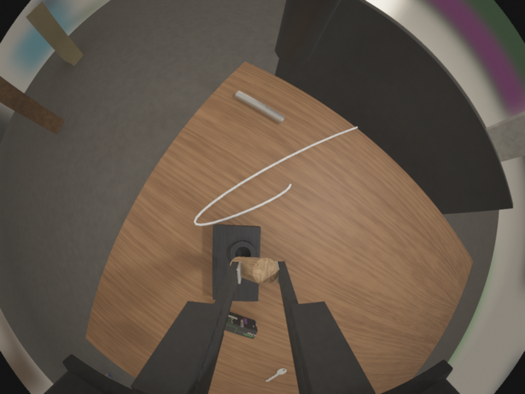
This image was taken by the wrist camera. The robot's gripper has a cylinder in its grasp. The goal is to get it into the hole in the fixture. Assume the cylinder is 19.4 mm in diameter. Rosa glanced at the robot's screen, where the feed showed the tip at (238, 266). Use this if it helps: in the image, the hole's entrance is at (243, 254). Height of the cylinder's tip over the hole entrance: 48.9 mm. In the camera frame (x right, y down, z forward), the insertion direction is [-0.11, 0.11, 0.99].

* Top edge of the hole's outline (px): (243, 246)
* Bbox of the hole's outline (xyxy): [235, 246, 250, 261]
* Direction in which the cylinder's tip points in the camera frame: [-0.39, 0.28, 0.88]
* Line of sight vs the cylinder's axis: 17 degrees
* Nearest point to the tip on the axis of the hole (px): (243, 263)
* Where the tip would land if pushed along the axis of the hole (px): (239, 256)
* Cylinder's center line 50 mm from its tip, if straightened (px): (237, 282)
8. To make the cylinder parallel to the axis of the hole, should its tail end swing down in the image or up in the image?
Down
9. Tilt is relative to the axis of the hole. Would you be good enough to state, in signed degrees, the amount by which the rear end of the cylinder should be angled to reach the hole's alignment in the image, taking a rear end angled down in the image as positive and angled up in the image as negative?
+10°
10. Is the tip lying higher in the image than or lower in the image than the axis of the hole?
Lower
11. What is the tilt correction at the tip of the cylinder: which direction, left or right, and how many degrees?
Right, 17°
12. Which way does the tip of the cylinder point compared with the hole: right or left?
Left
